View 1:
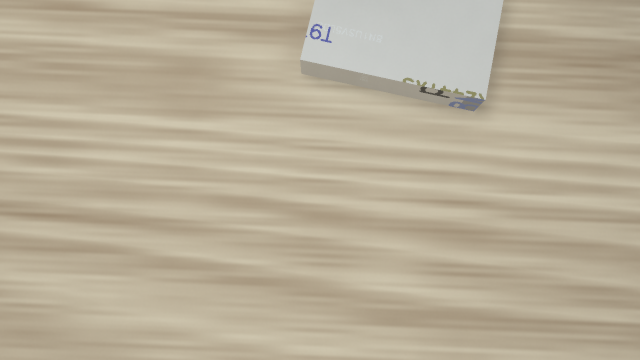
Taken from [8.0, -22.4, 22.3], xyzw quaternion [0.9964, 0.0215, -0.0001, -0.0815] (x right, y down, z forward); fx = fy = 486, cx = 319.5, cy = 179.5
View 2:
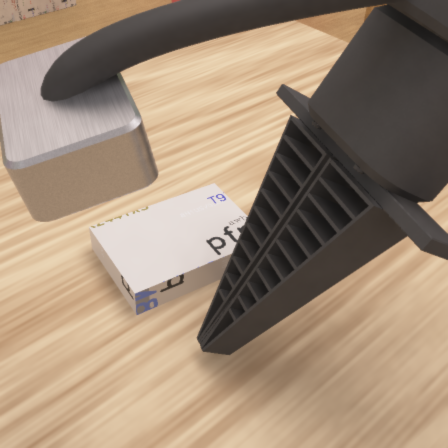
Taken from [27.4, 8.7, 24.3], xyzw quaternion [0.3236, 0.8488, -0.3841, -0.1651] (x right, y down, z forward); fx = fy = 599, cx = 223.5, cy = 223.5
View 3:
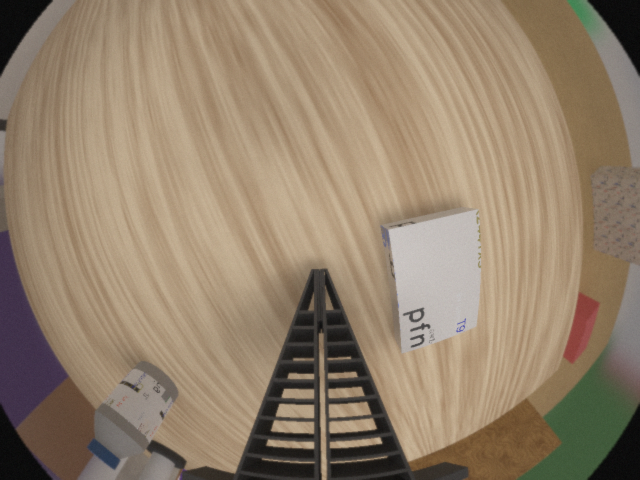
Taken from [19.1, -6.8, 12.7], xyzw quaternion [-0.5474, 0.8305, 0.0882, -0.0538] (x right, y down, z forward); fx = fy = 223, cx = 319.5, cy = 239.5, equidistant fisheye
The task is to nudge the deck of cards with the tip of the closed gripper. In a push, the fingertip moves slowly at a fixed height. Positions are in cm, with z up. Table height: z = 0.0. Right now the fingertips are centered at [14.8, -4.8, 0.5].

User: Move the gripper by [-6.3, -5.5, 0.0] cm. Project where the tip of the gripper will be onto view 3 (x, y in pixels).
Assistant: [428, 322]

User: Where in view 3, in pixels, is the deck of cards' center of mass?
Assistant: [436, 282]

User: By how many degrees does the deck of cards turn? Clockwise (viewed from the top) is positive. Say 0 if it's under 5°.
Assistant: -33
